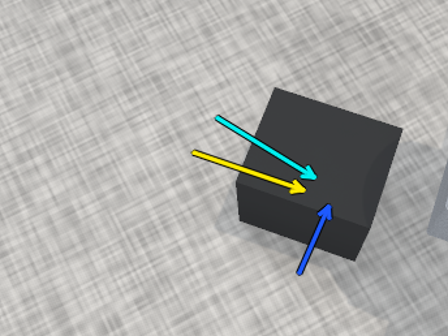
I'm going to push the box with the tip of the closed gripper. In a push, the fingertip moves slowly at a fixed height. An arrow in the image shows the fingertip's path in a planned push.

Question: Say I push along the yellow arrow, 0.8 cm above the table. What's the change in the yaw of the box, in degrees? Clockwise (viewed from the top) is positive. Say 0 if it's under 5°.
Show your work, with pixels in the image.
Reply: The push goes from (193, 152) to (302, 189).
In the image, it goes mostly right.
The center of mass is at (316, 177). Projected to the push's height, it's at (313, 192).
The push's line passes through the center of mass.
Pushing right, through the center of mass, slides it with almost no turn.
Answer: 0
